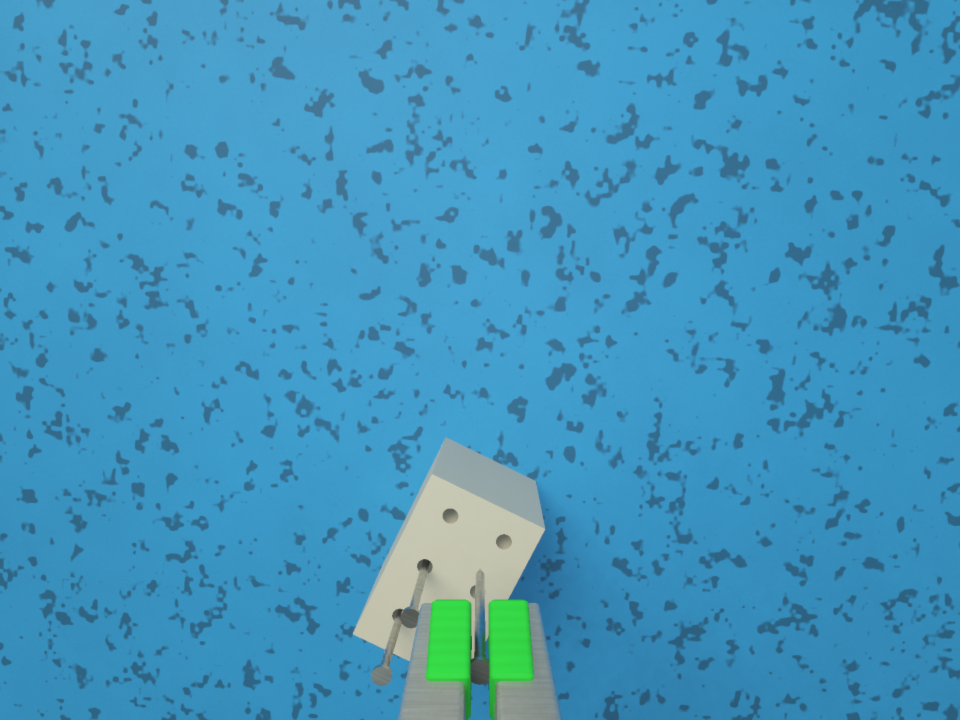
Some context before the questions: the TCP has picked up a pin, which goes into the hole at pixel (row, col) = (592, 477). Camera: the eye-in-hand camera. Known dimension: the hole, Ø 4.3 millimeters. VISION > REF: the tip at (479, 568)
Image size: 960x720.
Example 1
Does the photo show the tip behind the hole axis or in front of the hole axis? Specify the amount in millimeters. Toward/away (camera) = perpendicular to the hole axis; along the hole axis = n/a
In front, 13.9 mm
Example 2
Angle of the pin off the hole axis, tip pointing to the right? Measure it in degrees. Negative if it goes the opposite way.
-2
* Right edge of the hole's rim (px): (485, 592)
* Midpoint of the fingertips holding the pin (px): (480, 621)
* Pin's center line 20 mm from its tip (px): (479, 615)
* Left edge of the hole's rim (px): (469, 591)
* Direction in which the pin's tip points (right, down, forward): [0.00, -0.12, 0.99]
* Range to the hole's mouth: 16.6 cm
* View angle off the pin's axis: 27°
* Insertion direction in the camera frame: [0.03, -0.11, 0.99]
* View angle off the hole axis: 29°
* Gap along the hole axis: 14.7 mm
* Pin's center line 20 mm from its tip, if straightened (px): (476, 615)
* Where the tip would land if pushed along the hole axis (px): (481, 542)
